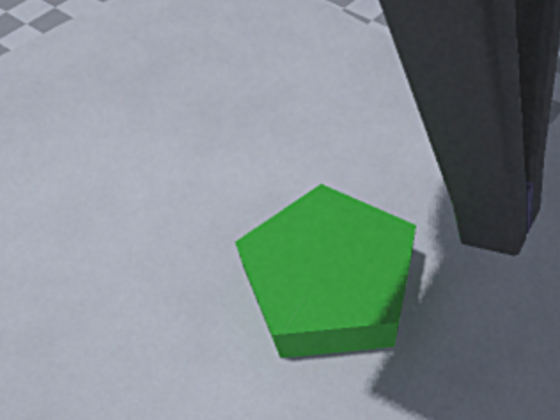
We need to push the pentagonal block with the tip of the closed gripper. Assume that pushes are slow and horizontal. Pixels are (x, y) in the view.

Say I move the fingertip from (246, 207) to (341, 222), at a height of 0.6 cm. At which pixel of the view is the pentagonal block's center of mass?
(329, 272)

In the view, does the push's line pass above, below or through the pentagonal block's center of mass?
Above it

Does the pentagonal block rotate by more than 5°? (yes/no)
yes
